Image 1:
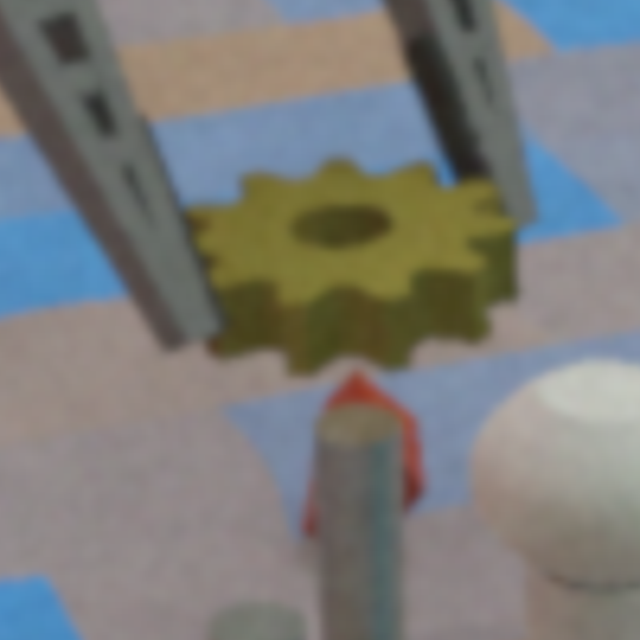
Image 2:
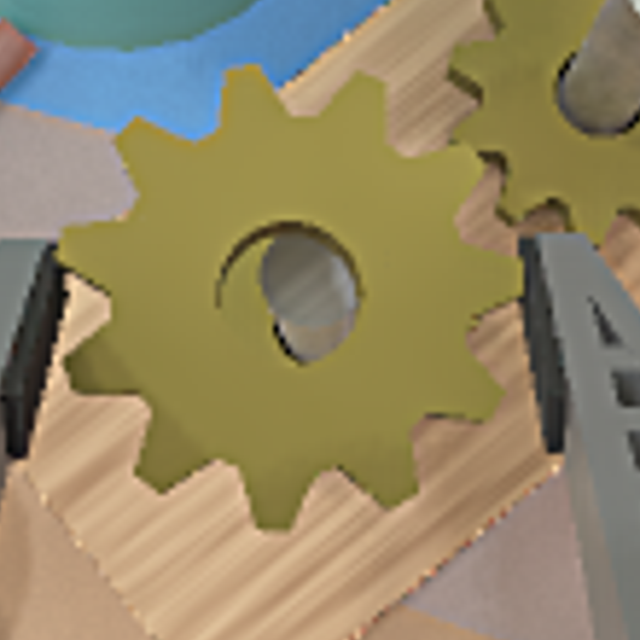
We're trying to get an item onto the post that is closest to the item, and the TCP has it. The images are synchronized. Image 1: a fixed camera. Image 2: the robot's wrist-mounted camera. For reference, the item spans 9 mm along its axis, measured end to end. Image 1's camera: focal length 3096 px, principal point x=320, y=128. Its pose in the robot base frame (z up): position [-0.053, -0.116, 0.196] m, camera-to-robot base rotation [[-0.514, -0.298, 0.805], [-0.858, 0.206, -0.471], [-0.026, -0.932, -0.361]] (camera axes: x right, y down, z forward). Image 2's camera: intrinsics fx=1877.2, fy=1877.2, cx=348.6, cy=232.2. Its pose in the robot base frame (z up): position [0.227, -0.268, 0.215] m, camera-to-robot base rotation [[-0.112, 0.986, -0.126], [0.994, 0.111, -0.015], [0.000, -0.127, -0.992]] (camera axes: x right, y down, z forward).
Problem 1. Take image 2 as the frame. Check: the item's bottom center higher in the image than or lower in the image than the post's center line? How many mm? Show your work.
Bottom at x=288, y=302, post at x=312, y=274
Gap along the axis ≈ 13.5 mm
Pushed straight on, it lands at x=293, y=315
Its miss has a component of 41.4 px toward the bottom of the picture
Scale that way ≈ 10.77 px/mm
Offset = 41.4 / 10.77 = 3.8 mm
=> lower, 3.8 mm

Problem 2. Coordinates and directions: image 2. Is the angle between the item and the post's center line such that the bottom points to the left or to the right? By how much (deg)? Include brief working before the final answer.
Bottom at x=288, y=302
10 mm back along its center line: x=290, y=291
If it were straight, that would be at x=284, y=291
The difference has a component of 6.5 px to the right
At about 12.5 px/mm, that's 6.5 / 12.5 = 0.5 mm
Its top leans asin(0.5 / 10) = 3° that way, so its bottom points to the left
=> left, 3°

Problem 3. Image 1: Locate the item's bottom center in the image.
x=346, y=297

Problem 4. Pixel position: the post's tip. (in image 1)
x=357, y=424

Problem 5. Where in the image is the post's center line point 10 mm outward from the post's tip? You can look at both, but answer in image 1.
x=355, y=341

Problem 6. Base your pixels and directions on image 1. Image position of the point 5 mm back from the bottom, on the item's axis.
x=343, y=256

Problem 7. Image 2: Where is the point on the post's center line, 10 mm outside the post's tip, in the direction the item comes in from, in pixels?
x=310, y=262

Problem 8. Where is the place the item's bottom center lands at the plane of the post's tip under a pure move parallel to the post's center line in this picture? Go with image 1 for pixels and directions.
x=348, y=407

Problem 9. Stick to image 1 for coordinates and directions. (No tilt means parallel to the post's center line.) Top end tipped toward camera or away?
toward

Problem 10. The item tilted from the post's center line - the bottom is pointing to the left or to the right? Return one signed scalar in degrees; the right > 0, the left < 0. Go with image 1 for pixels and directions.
2
